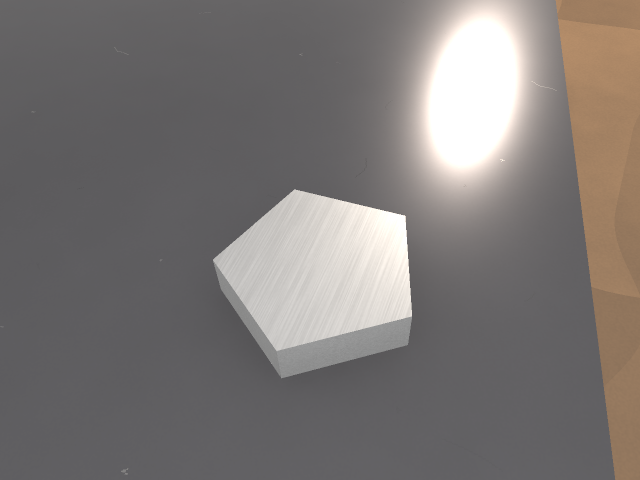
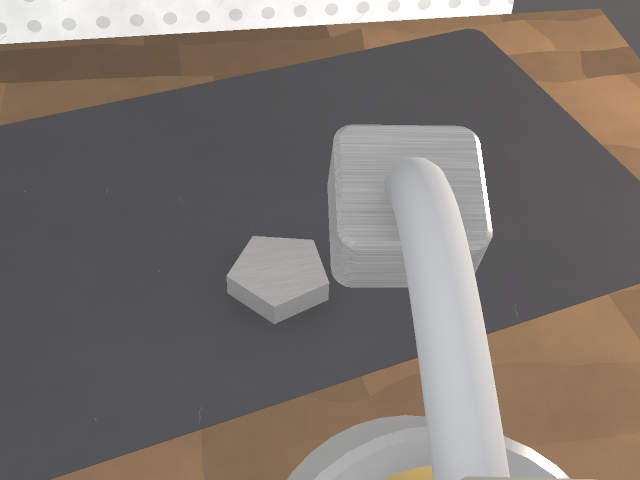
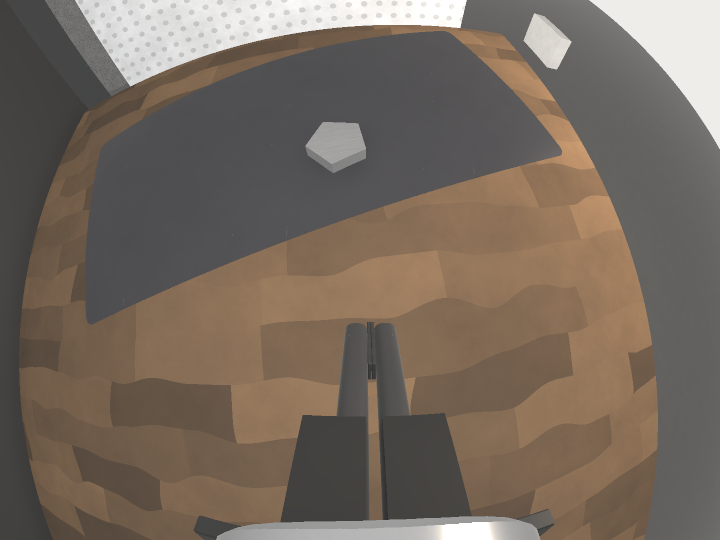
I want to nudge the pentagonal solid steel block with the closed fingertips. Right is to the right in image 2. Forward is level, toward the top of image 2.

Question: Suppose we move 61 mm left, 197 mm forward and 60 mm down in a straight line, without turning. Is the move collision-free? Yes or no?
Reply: No
